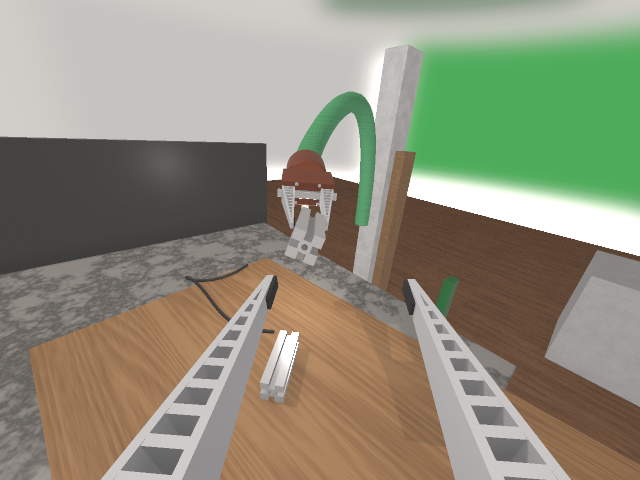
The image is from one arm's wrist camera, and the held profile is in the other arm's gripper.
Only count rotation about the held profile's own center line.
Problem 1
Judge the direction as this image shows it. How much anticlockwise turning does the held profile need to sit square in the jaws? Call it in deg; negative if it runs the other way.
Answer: 18
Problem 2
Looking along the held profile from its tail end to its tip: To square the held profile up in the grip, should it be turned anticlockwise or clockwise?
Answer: Clockwise
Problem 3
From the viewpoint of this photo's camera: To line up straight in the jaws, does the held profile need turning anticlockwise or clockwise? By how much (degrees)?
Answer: Anticlockwise, 18 degrees
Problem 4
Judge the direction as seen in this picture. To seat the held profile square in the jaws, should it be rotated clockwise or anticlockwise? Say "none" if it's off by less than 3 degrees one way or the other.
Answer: Anticlockwise
